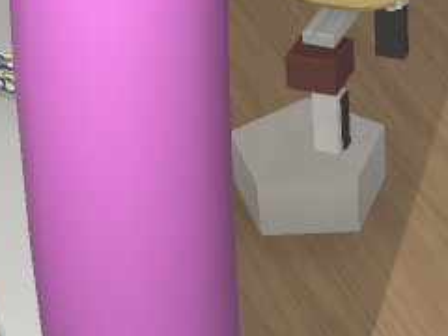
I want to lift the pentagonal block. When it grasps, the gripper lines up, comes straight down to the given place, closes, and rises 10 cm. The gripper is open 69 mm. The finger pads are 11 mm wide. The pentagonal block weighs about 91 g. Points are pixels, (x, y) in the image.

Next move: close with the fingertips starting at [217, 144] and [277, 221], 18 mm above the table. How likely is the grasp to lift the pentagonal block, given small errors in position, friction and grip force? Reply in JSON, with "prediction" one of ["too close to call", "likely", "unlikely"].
{"prediction": "too close to call"}
